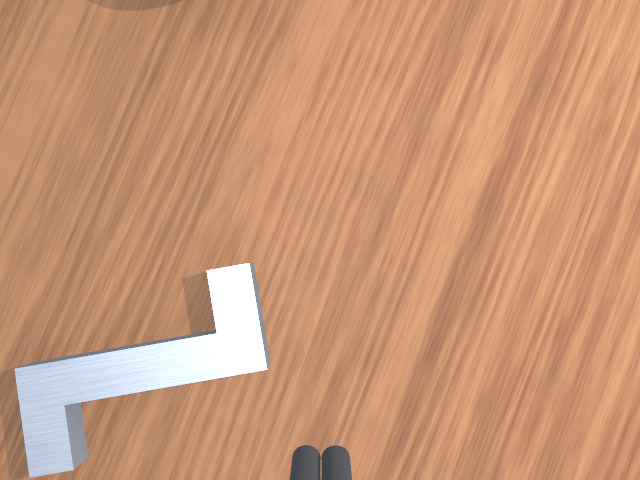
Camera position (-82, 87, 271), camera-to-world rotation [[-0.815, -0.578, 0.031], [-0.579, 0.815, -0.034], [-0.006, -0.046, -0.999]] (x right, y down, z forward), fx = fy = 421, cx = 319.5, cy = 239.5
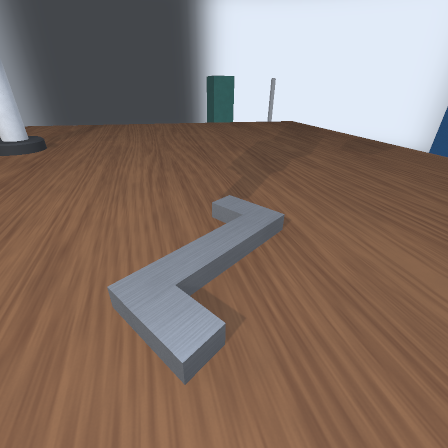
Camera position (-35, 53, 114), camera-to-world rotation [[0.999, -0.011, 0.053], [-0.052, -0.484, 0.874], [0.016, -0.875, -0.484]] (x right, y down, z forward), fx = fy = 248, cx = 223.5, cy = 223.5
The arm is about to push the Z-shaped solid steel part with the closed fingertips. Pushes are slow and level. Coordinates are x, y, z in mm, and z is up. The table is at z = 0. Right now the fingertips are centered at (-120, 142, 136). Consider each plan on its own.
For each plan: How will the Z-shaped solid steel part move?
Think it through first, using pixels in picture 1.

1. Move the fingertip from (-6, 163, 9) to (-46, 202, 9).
Center of mass: (146, 365)
Path: (151, 289) to (165, 379)
Looking along the push, its line passes 11 mm left of the center of mass.
Pushing on the left turns it clockwise.
Answer: It slides, and turns clockwise by about 20° (seen from above).

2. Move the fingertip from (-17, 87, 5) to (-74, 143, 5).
Center of mass: (146, 365)
Path: (239, 199) to (260, 325)
Looking along the push, its line passes 73 mm left of the center of mass.
Pushing on the left turns it clockwise.
Answer: It slides, and turns clockwise by about 20° (seen from above).
